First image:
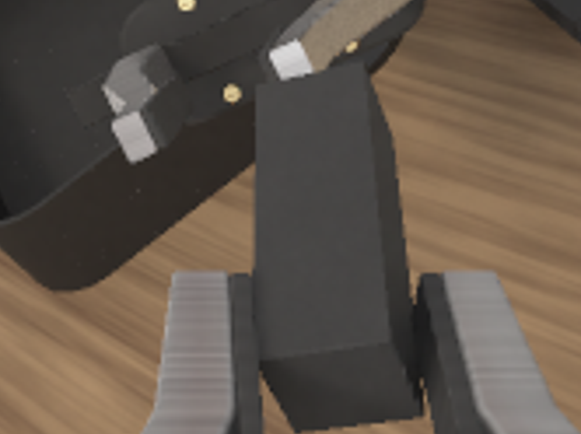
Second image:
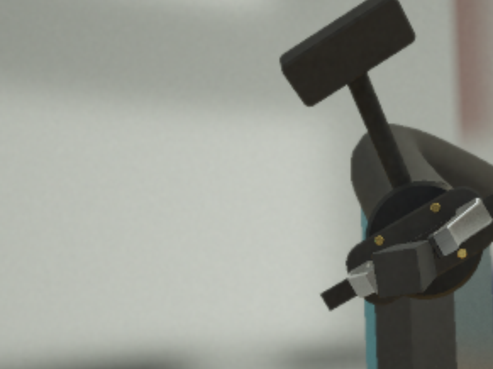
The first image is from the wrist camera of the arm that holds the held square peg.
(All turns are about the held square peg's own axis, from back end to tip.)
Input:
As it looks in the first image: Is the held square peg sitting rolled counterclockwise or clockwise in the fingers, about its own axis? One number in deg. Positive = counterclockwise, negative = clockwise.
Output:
21

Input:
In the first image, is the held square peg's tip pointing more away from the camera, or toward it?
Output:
away

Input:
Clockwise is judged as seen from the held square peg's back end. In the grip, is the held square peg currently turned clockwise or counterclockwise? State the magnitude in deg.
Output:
counterclockwise, 21°

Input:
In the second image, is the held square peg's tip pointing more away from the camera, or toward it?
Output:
toward

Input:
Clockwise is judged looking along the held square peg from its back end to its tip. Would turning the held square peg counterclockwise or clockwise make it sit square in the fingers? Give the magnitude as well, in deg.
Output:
clockwise, 21°
